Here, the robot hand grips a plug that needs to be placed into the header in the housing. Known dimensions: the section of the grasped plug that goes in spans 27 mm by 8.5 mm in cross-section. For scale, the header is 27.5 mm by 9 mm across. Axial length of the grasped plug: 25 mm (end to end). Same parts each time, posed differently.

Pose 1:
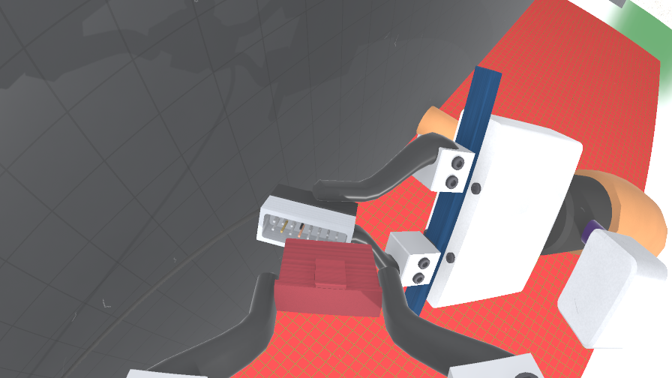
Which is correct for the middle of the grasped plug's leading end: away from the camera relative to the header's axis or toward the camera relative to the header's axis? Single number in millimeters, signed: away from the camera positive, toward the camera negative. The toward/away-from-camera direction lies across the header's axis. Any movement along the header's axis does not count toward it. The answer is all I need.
+1.0

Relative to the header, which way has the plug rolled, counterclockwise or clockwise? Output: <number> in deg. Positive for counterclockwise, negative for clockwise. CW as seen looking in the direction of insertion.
+6

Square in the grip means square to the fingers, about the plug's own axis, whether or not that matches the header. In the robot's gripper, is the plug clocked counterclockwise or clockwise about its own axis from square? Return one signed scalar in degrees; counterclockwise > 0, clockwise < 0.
-8
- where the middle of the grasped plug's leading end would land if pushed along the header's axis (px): [329, 247]

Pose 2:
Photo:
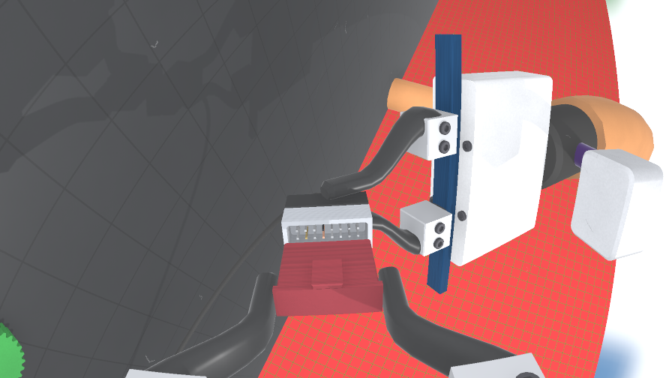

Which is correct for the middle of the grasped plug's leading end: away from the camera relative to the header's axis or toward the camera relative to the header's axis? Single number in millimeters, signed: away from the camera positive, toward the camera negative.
0.0

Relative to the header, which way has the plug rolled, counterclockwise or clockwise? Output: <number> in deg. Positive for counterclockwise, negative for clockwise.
0

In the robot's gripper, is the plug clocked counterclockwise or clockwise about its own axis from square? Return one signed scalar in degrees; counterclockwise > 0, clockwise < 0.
0

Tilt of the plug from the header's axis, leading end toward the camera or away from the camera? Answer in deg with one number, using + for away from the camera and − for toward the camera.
0
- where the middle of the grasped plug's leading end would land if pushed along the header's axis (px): [327, 235]

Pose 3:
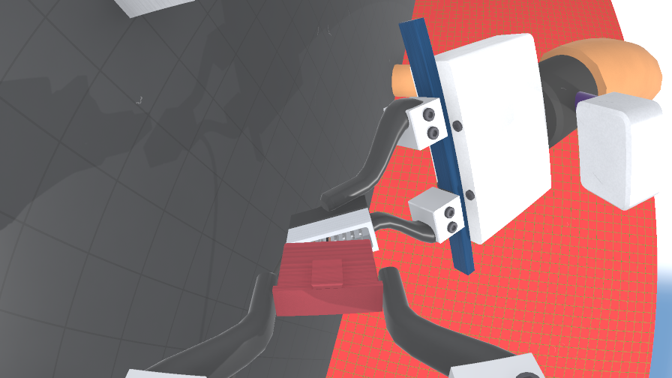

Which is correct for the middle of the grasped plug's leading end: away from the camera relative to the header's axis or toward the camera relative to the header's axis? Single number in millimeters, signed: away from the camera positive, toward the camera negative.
-5.4

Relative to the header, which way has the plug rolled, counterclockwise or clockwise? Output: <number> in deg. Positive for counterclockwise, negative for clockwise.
-14

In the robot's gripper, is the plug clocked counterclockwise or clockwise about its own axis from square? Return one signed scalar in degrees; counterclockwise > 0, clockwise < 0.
0

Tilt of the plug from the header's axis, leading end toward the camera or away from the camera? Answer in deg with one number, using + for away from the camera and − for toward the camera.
0
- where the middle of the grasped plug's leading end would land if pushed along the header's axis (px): [327, 234]

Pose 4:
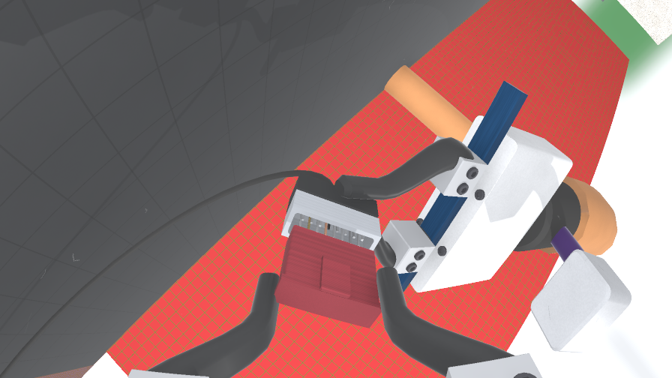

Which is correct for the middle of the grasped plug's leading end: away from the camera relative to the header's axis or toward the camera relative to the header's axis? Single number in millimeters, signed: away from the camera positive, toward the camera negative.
0.0

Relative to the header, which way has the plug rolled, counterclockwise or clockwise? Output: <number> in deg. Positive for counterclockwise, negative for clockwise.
0

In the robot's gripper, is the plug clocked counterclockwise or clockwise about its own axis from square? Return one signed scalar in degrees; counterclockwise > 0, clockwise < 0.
-25

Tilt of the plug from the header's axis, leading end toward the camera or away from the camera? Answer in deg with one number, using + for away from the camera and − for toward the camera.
0
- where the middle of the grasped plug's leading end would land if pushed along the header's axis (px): [331, 236]

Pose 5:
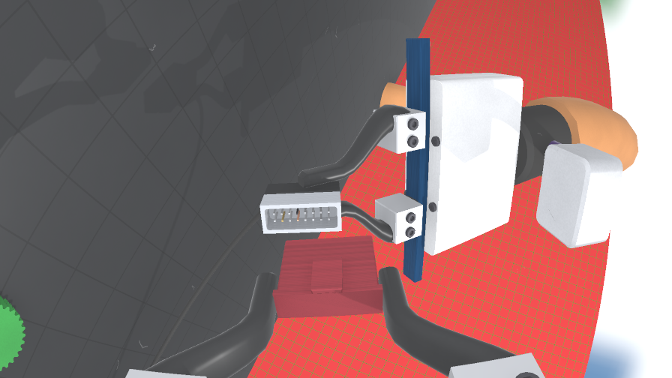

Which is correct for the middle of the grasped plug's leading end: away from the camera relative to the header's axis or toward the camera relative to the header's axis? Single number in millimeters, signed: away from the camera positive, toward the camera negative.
-3.3

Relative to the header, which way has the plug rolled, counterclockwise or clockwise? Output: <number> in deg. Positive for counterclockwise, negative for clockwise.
+2

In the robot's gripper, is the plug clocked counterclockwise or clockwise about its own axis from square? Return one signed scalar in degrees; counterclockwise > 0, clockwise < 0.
+2

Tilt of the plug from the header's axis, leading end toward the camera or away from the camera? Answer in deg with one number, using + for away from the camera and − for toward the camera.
-7
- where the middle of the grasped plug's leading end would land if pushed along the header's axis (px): [328, 212]

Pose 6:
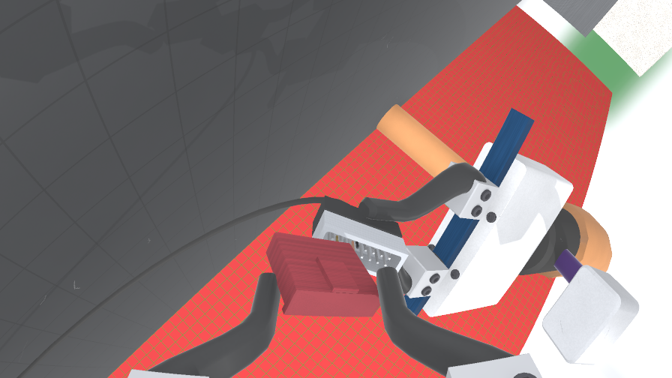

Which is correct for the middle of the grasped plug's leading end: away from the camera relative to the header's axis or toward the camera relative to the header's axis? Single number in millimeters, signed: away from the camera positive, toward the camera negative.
-6.6

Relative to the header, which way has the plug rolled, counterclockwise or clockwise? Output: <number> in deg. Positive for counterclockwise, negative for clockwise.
-1

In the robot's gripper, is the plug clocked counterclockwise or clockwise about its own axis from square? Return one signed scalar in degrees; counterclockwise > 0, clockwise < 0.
-29

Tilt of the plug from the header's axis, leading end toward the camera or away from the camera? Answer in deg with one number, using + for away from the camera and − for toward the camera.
-9
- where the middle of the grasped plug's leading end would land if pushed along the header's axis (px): [310, 239]

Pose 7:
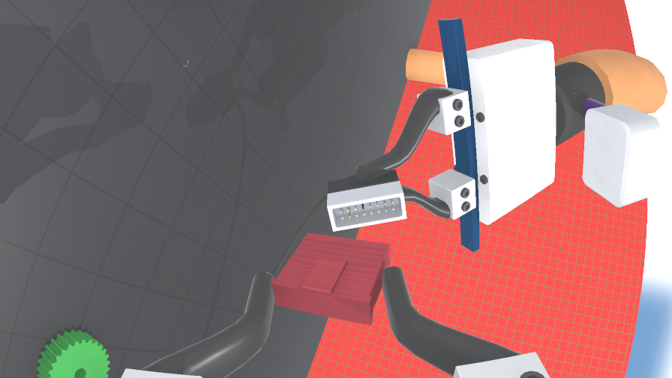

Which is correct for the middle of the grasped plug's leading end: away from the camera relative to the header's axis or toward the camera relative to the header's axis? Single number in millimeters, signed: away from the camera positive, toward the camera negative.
-7.8

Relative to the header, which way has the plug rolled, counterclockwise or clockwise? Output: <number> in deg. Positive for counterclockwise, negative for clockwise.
-6

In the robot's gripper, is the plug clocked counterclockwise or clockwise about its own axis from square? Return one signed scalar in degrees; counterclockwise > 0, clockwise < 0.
+4

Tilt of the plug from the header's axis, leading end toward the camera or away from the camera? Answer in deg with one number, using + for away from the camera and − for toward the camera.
-3
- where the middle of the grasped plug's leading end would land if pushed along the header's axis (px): [345, 197]

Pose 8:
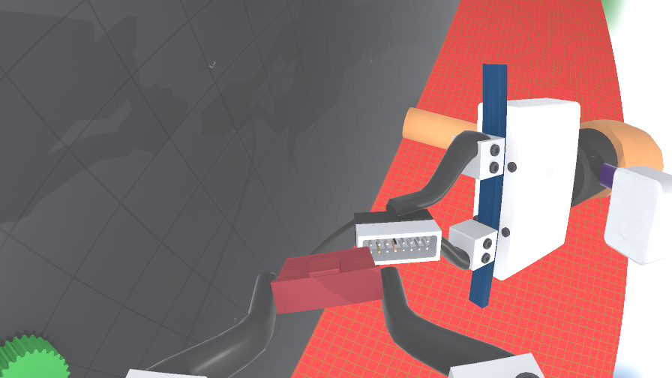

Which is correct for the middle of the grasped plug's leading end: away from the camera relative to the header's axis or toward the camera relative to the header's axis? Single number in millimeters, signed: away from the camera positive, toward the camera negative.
-7.4

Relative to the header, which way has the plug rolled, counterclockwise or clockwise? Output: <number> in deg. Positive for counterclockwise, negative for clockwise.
+6

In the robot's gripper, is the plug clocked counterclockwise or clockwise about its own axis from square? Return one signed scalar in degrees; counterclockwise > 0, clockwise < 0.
+6

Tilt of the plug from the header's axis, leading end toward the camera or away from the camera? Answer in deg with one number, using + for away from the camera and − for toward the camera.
+13
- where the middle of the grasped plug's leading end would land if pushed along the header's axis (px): [328, 244]
